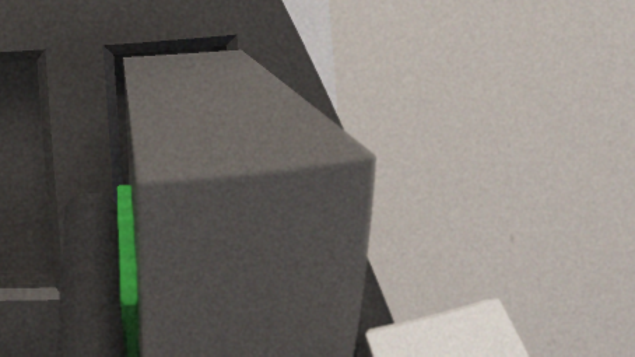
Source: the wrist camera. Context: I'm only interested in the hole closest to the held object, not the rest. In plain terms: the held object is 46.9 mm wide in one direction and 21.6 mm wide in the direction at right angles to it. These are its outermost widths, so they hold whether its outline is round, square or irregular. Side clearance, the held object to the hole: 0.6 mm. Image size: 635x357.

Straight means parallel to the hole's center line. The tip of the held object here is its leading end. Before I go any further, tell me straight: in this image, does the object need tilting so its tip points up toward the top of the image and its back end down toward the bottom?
No
